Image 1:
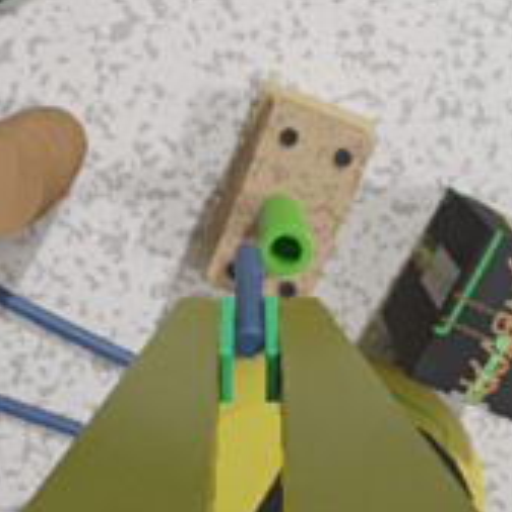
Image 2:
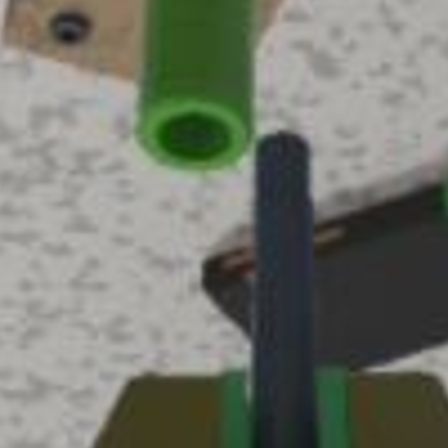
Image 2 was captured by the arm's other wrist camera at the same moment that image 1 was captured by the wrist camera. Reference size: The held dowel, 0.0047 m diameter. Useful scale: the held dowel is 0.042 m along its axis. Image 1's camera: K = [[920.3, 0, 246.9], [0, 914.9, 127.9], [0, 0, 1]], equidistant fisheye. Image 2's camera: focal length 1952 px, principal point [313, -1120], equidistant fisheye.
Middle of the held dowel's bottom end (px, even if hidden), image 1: [247, 253]
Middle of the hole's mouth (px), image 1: [285, 251]
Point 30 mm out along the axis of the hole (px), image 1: [293, 304]
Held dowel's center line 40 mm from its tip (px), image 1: [249, 338]
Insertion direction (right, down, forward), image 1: [0.00, -0.15, 0.99]
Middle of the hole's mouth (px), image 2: [194, 137]
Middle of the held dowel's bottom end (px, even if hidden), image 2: [282, 145]
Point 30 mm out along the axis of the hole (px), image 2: [185, 417]
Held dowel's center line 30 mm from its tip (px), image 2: [284, 421]
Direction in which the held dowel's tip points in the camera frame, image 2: [-0.02, -0.14, 0.99]
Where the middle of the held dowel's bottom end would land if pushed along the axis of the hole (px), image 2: [282, 136]
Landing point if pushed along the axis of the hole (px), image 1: [247, 251]
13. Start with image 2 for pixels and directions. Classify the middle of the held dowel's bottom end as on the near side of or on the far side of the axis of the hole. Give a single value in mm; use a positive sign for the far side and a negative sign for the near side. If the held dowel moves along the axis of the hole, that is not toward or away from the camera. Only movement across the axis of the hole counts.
-0.3
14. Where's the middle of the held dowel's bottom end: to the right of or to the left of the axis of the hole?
Right
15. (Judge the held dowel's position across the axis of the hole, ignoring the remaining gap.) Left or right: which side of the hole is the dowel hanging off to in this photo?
right
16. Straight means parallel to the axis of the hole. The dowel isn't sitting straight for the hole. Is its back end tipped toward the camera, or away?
Toward
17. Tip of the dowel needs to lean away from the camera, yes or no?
No
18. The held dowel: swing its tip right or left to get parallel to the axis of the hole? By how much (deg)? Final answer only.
Left, 1°
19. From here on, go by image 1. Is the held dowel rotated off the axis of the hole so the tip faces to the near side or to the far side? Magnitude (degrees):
Near side, 2°
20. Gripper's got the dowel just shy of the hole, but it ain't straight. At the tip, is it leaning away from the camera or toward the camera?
Toward
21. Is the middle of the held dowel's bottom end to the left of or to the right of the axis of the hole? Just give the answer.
Left
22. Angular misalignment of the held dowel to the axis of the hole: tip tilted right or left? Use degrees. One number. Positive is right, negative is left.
0
